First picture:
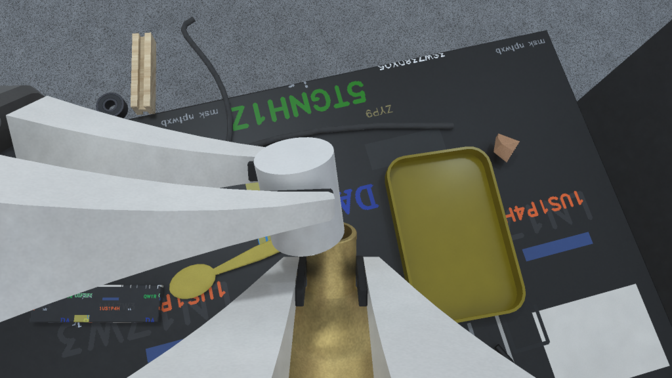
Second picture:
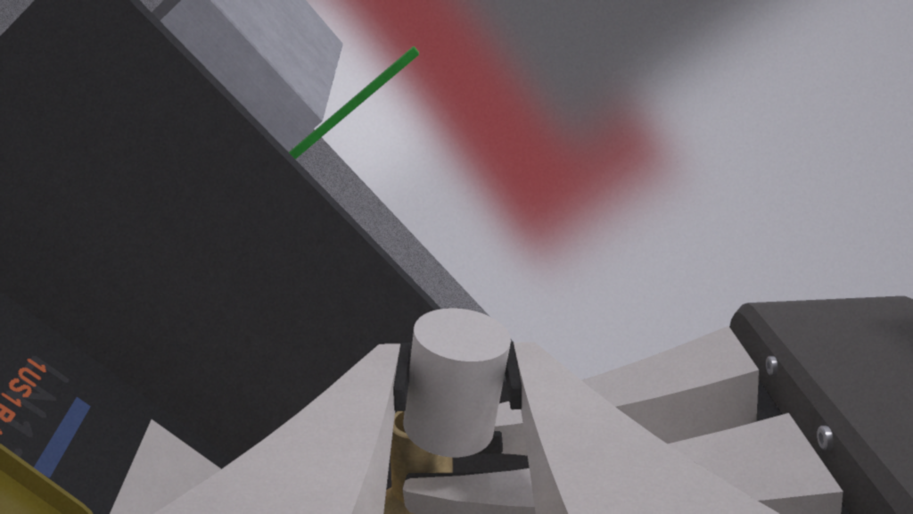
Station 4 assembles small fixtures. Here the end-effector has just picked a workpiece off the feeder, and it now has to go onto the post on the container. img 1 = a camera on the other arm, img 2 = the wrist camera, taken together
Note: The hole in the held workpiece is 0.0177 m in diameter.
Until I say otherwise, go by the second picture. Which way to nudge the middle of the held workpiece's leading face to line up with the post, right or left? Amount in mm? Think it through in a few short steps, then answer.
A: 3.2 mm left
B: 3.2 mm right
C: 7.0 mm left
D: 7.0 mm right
Leading end at (448,426), post at (420,420)
Gap along the axis ≈ 3.1 mm
Pushed straight on, it lands at (448,437)
Its miss has a component of 27.9 px right
Scale that way ≈ 3.98 px/mm
Offset = 27.9 / 3.98 = 7.0 mm
Final answer: C
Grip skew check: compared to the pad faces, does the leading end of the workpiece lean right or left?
Left
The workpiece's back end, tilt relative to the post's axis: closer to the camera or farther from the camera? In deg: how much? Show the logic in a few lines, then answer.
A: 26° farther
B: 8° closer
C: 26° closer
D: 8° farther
Leading end at (448,426)
20 mm back along its center line: (458,358)
If it were straight, that would be at (446,351)
The difference has a component of 5.4 px closer to the camera
At about 1.89 px/mm, that's 5.4 / 1.89 = 2.9 mm
Its back end leans asin(2.9 / 20) = 8° that way, so its leading end points farther from the camera
Final answer: B
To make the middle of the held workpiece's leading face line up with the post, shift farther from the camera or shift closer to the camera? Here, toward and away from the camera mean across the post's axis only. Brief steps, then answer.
The second picture: leading end at (448,426), post at (420,420)
The first picture: leading end at (307,234), post at (331,231)
Let g be the gap along the axis, d the offset away from the second picture's camera, and s the offset to the right in the second picture
s ≈ 7.0 mm
In the second picture it looks -1.7 mm out along the axis: 0.86 g + 0.52 d - 0.01 s = -1.7
In the first picture it looks -7.0 mm across the axis (right is positive): 0.99 d + 0.14 s = -7.0
Solving: g = 3.0 mm, d = -8.1 mm
Final answer: Farther
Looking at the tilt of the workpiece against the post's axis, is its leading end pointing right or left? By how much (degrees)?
8° left
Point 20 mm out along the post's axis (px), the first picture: (331,172)
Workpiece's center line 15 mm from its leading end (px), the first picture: (300,191)
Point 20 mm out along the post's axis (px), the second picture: (417,349)
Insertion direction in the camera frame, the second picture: [0.02, 0.95, 0.31]
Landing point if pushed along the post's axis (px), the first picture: (308,243)
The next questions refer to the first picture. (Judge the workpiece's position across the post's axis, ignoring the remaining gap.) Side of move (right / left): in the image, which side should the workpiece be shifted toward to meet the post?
Right
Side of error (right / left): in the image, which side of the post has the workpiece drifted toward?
Left
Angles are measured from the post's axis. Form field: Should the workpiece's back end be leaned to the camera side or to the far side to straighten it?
The back end should be leaned 9° to the far side.
